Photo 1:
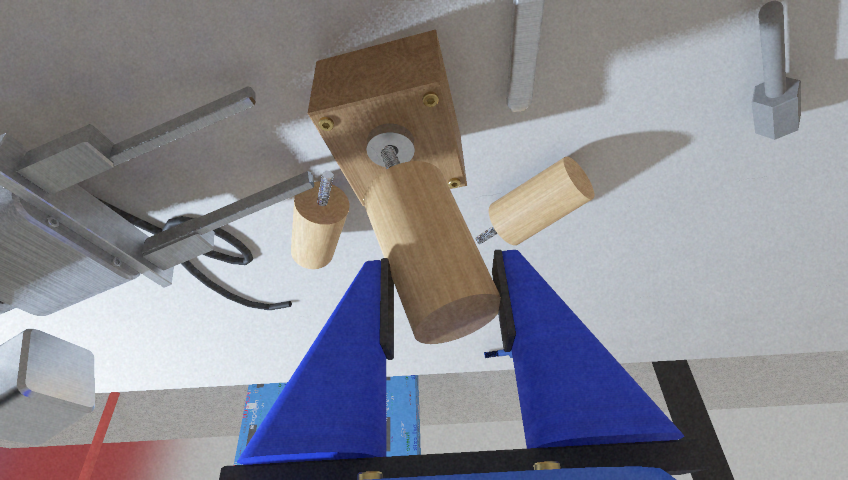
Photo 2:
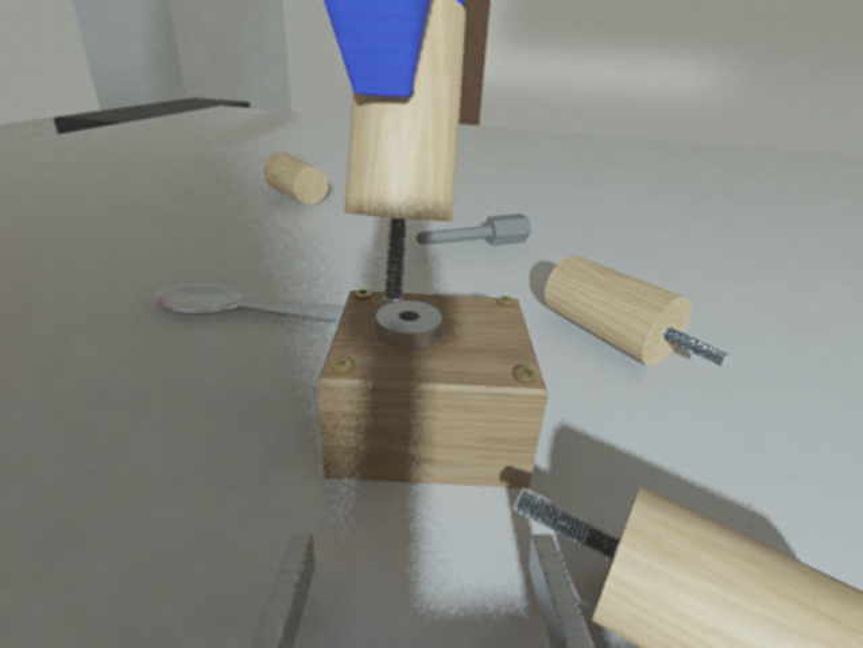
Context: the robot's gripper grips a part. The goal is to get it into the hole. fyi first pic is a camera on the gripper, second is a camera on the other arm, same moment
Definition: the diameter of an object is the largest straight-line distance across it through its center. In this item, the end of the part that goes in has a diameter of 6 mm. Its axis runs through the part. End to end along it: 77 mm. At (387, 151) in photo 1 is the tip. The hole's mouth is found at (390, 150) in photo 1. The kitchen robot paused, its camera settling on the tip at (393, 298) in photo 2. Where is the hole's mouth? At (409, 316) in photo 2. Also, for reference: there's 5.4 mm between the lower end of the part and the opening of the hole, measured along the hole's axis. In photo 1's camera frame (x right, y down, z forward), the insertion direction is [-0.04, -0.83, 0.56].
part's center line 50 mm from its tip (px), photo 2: (405, 119)
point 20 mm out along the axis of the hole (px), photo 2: (411, 253)
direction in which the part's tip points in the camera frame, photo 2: [-0.08, 0.97, 0.22]
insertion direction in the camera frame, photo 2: [-0.04, 0.87, 0.48]
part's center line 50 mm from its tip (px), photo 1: (429, 249)
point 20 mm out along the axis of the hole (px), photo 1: (390, 187)
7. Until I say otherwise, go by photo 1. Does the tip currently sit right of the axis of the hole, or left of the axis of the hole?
left
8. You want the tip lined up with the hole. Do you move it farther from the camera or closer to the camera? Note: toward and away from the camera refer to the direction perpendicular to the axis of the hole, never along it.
farther
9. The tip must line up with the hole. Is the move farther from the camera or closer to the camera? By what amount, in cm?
farther, 0.47 cm
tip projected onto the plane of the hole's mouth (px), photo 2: (392, 314)
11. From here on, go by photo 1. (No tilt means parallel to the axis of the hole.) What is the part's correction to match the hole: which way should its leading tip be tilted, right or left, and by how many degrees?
Right, 16 degrees
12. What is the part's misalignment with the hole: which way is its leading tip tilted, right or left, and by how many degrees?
Left, 16 degrees
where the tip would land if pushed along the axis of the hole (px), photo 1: (387, 142)
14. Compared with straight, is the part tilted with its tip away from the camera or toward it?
It's tilted with its tip away from the camera.
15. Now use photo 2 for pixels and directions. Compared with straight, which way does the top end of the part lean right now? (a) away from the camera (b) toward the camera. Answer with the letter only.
a
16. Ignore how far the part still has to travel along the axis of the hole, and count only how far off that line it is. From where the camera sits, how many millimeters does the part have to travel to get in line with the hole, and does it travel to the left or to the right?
4.9 mm, to the right
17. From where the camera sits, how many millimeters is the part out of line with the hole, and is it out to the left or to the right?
4.9 mm, to the left
